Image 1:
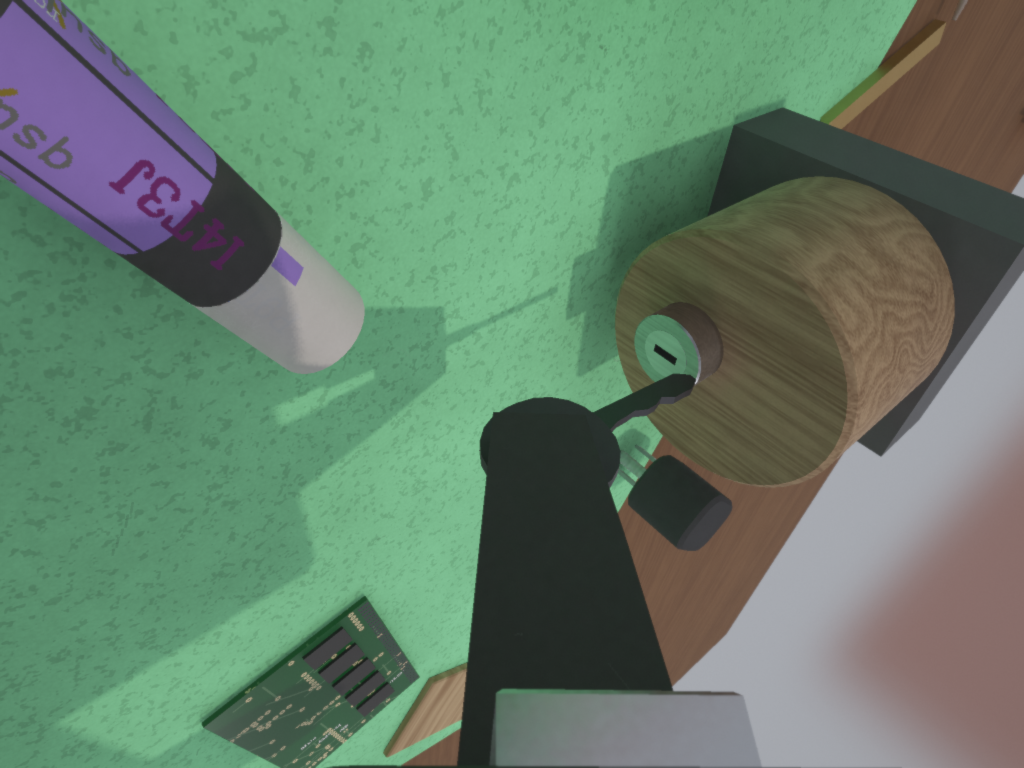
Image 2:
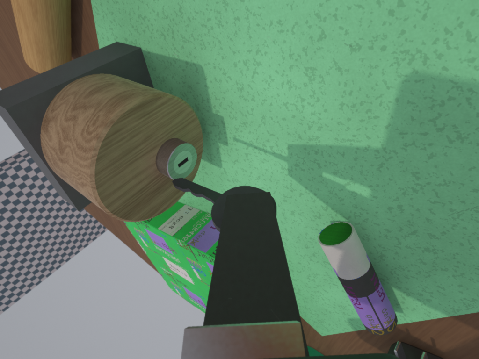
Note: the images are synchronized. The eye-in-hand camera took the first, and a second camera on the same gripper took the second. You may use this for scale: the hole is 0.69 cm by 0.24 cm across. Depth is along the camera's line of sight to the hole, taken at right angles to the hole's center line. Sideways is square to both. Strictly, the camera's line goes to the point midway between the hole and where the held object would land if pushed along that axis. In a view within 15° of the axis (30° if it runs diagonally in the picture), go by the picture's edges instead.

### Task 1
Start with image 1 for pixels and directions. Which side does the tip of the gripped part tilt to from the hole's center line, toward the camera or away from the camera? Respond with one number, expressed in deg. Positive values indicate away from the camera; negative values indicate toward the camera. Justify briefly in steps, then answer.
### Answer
If it were straight, the gripped part would be seen about 47° from end-on
It's seen about 50° from end-on
Its rear end leans 50 - 47 = 3° away from the camera, so its tip points toward the camera
So: -3

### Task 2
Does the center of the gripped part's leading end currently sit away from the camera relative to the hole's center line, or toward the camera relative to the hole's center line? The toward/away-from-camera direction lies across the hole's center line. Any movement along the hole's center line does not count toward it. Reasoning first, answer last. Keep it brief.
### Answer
Image 1: tip at (692, 380), hole at (665, 354)
Image 2: tip at (173, 181), hole at (183, 162)
Let g be the gap along the axis, d the offset away from image 1's camera, and s the offset downward in image 1
s ≈ 8.5 mm
In image 1 it looks -2.0 mm out along the axis: 0.74 g + 0.68 d - 0.02 s = -2.0
In image 2 it looks 0.3 mm out along the axis: 0.75 g - 0.27 d - 0.6 s = 0.3
Solving: g = 4.5 mm, d = -7.6 mm
So: toward
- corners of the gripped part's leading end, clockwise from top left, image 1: (690, 374), (696, 379), (694, 386), (688, 381)
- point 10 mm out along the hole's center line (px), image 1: (637, 371)
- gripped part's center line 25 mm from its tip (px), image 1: (608, 421)
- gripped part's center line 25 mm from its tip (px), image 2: (214, 198)
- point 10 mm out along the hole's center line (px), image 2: (196, 169)
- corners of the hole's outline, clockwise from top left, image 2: (177, 164), (187, 156), (188, 160), (178, 167)
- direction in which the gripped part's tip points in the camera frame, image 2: [-0.84, -0.31, 0.45]
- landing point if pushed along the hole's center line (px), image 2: (168, 178)
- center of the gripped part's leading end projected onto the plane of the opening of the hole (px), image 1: (704, 372)

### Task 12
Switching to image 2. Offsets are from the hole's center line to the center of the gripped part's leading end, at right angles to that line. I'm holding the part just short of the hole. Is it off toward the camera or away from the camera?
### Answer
It's off toward the camera.

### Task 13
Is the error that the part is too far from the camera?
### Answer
No

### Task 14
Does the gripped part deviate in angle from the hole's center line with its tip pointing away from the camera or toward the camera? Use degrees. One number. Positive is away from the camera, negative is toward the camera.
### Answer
-3

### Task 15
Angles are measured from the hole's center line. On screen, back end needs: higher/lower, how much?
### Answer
Lower, 5°
